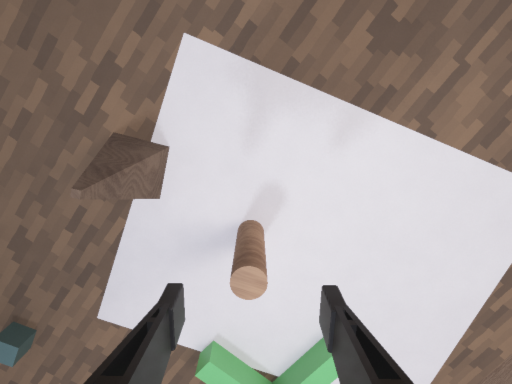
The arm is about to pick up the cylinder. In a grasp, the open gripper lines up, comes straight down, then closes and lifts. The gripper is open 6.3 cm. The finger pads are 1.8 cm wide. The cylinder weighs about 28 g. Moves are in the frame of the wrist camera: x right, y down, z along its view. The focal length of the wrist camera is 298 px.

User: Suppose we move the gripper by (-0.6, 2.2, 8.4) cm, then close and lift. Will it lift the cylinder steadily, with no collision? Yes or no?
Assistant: No

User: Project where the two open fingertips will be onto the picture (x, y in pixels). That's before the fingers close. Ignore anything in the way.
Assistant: (203, 290) and (287, 291)

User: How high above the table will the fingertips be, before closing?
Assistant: 7.1 cm

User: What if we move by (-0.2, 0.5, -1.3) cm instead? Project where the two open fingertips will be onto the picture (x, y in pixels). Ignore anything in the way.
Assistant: (172, 325) and (322, 327)
